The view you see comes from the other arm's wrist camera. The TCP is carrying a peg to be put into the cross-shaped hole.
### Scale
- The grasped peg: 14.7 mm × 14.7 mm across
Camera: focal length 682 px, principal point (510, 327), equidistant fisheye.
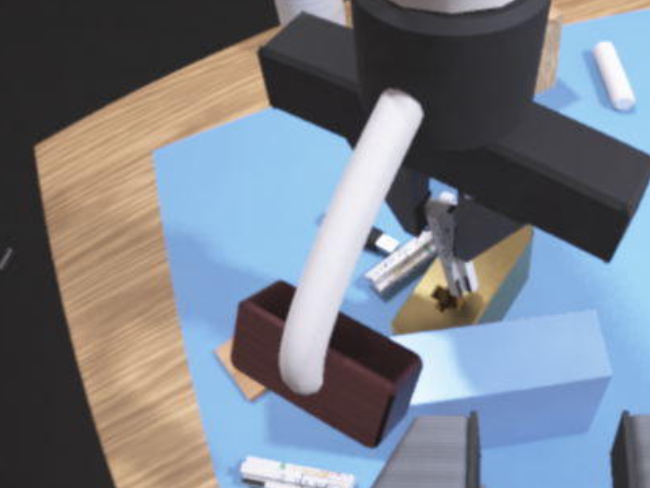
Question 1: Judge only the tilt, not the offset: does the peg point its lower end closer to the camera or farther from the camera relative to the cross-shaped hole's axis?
Closer
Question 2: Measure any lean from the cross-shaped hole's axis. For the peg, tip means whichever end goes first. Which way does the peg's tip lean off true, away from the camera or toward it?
Toward
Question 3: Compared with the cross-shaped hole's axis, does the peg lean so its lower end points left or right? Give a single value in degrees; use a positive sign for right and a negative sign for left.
8
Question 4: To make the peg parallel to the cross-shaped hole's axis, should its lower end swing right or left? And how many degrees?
8° left
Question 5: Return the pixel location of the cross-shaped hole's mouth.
(448, 297)
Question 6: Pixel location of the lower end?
(462, 284)
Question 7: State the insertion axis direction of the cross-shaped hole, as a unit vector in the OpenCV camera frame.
[-0.04, 0.46, 0.89]
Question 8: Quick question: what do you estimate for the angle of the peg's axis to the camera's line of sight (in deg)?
37
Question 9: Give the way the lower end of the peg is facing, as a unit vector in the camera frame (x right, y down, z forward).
[0.11, 0.52, 0.85]
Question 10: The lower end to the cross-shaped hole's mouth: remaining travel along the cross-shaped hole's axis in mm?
12 mm
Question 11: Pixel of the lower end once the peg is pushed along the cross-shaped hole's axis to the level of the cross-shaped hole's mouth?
(463, 296)
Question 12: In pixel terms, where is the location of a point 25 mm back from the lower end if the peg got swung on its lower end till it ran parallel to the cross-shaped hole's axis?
(461, 256)
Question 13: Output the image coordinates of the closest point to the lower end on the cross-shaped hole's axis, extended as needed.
(447, 285)
